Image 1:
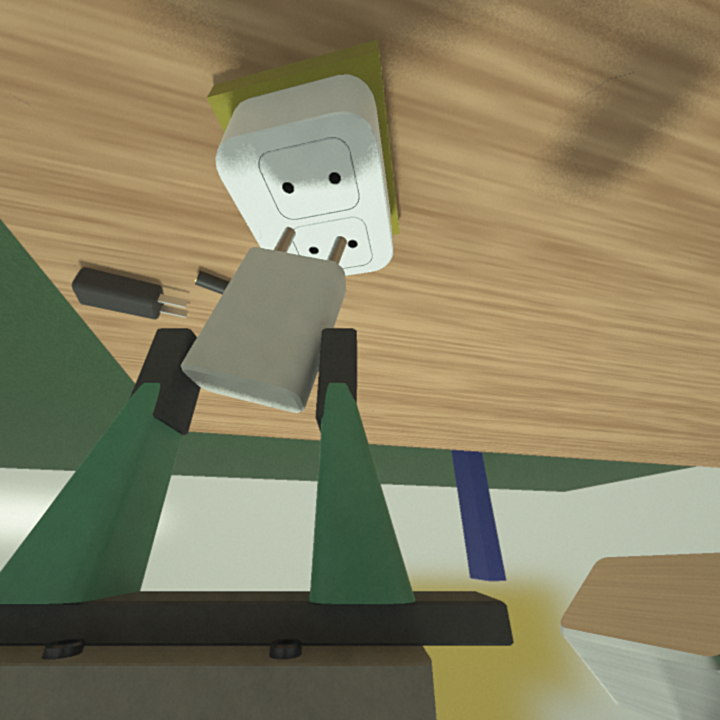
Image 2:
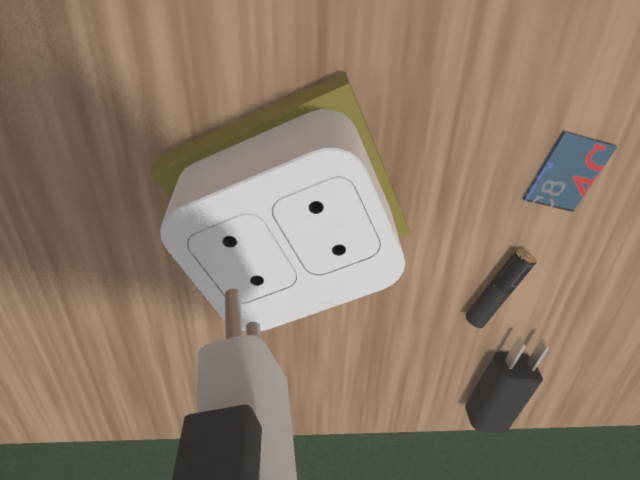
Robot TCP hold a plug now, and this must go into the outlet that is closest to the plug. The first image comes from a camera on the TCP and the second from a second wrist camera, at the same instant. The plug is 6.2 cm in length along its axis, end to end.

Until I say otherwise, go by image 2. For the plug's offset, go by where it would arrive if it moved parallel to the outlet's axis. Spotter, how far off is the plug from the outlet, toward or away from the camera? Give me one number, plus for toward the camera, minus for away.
+4.3 mm
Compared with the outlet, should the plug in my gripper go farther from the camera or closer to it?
It should go farther from the camera.
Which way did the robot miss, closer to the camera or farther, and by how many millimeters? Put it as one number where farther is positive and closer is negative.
-4.3 mm
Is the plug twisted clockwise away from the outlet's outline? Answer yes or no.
Yes
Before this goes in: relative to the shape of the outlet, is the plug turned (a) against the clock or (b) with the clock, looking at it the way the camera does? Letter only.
b
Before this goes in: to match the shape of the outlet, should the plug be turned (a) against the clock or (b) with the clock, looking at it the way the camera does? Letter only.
a
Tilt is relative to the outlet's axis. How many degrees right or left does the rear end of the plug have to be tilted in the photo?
8° left.
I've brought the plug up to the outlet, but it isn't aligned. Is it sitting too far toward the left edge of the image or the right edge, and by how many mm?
The right edge, 1.6 mm
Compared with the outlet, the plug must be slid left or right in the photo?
Left
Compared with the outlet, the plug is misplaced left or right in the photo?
Right
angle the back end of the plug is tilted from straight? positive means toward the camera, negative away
-12°
